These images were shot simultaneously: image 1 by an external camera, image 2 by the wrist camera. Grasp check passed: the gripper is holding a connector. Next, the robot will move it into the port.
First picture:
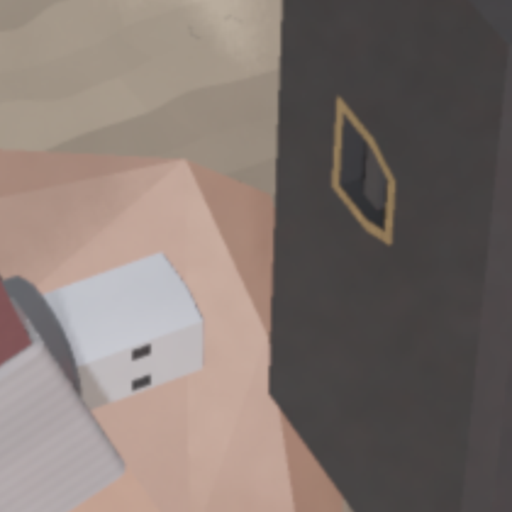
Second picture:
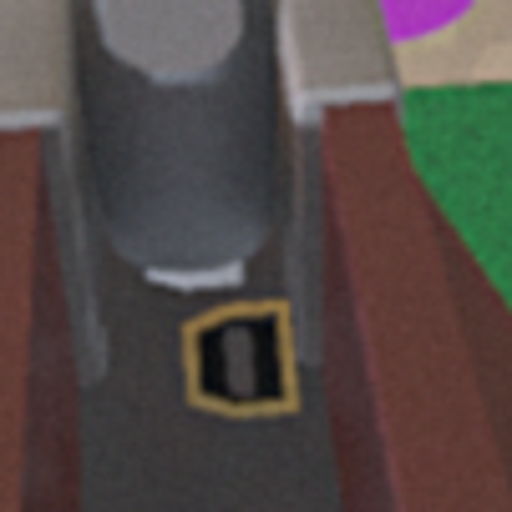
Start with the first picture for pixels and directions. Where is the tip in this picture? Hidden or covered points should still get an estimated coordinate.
[184, 314]
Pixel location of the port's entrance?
[364, 177]
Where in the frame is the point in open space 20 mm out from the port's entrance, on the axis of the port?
[147, 254]
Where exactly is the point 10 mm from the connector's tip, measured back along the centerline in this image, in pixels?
[72, 355]
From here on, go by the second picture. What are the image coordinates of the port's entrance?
[239, 359]
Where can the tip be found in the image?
[191, 242]
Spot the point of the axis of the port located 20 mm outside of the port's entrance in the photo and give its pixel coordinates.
[239, 282]
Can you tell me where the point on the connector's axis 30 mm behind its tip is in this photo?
[178, 70]
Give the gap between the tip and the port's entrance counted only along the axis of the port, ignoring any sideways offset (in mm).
18 mm
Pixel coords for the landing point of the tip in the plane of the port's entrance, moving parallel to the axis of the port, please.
[196, 317]
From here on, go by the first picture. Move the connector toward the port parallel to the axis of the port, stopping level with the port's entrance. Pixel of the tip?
[382, 242]
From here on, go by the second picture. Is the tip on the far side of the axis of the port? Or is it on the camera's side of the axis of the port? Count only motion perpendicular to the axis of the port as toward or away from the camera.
Far side
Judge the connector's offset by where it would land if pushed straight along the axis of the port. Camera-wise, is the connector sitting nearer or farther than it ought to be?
farther
